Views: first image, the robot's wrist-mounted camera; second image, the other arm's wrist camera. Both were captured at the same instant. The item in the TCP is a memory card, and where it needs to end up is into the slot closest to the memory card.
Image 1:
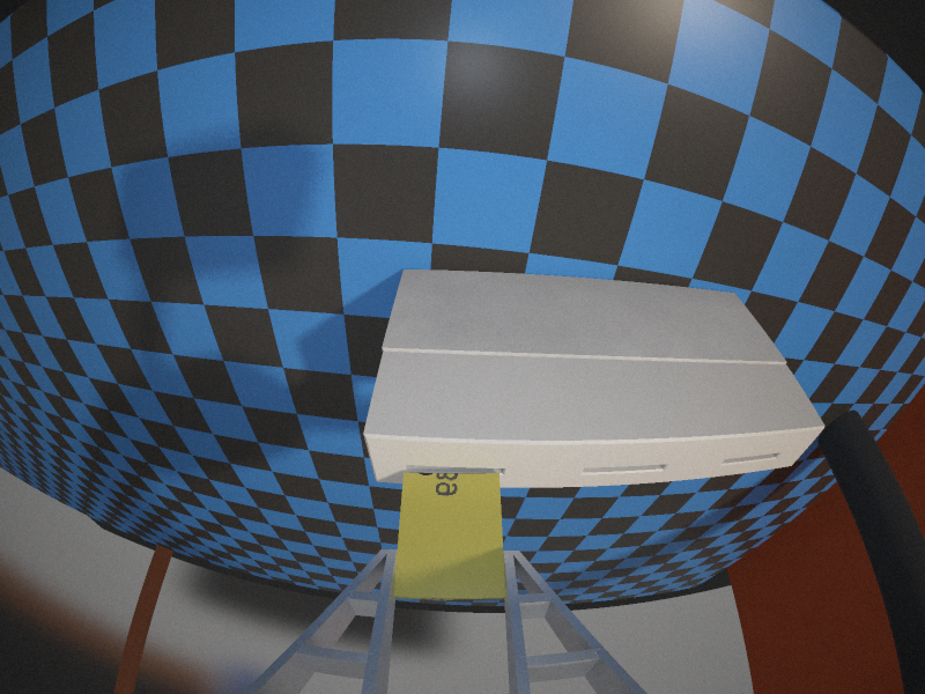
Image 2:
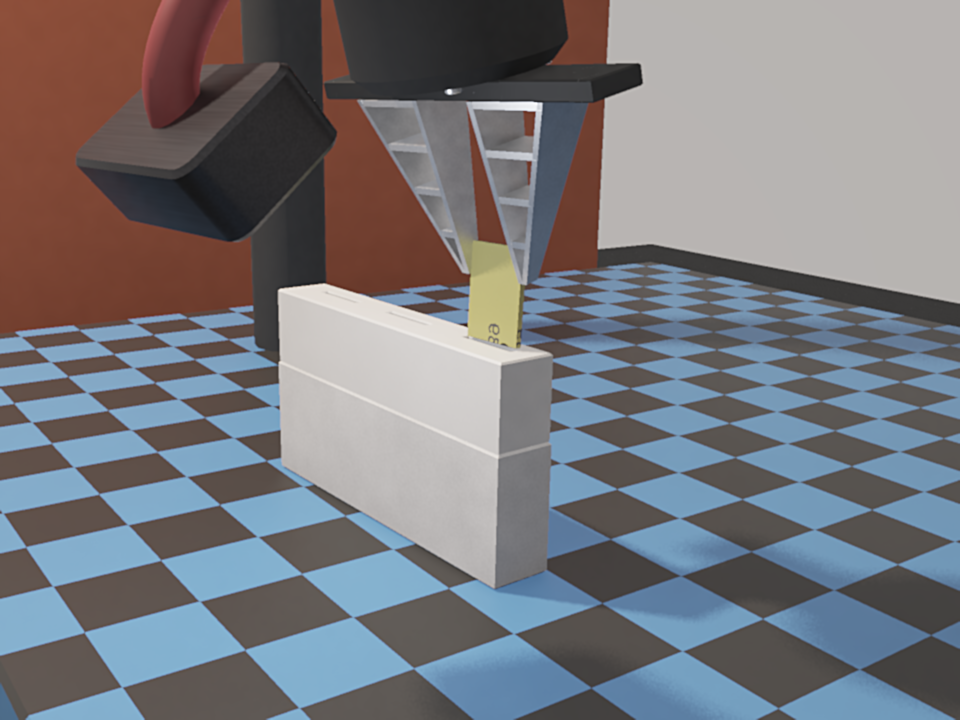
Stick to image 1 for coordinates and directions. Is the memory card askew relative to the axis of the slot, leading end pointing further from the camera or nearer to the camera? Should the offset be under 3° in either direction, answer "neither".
Nearer
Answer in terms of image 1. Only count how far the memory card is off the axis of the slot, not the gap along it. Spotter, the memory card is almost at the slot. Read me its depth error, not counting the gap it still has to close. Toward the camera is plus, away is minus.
-1.2 mm
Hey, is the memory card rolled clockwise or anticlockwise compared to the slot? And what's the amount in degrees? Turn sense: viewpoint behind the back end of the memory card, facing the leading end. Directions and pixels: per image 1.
2° anticlockwise
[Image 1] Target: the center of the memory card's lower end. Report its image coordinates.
(451, 474)
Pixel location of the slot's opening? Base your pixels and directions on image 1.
(454, 470)
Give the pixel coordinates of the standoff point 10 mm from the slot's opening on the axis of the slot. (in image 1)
(453, 505)
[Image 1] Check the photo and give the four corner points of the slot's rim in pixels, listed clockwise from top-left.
(405, 465), (503, 469), (502, 474), (406, 471)
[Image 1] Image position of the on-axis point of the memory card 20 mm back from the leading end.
(450, 549)
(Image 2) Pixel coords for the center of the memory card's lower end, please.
(493, 342)
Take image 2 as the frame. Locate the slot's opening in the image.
(489, 343)
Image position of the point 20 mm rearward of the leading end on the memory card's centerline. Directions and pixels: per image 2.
(497, 281)
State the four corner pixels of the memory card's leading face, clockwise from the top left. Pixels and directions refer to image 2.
(467, 336), (472, 335), (520, 348), (515, 348)
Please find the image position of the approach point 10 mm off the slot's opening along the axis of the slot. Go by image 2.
(489, 313)
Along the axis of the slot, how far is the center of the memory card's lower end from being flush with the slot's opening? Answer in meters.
0.0005 m
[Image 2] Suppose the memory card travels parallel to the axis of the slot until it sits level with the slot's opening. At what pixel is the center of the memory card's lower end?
(493, 343)
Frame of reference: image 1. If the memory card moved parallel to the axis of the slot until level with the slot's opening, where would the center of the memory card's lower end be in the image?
(451, 473)
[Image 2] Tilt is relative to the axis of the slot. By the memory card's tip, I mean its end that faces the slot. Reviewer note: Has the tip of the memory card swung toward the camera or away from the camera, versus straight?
The tip has swung 4° toward the camera.
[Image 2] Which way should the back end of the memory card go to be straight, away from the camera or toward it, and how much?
Toward the camera, 4 degrees.
